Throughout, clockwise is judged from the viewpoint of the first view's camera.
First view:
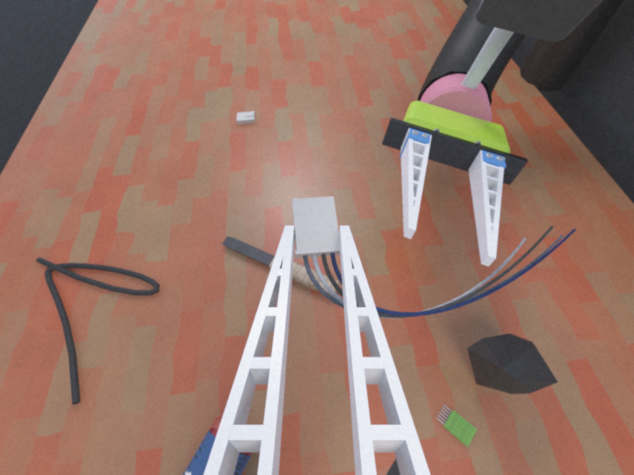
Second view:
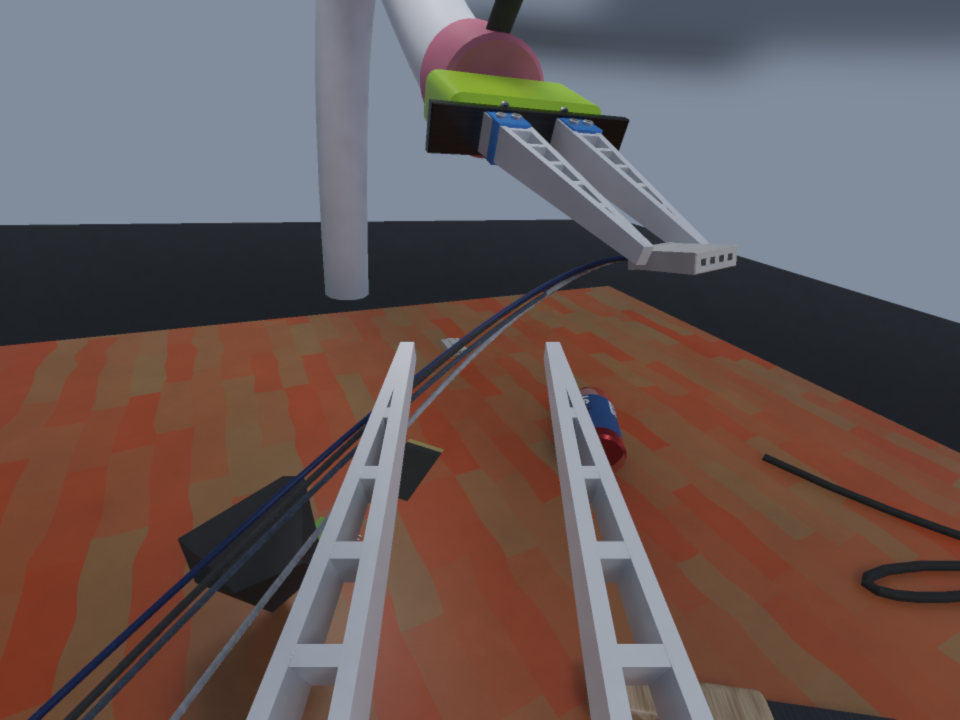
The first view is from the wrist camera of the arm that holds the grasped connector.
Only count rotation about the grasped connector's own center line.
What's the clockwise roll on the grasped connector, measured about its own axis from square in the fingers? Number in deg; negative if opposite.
+6
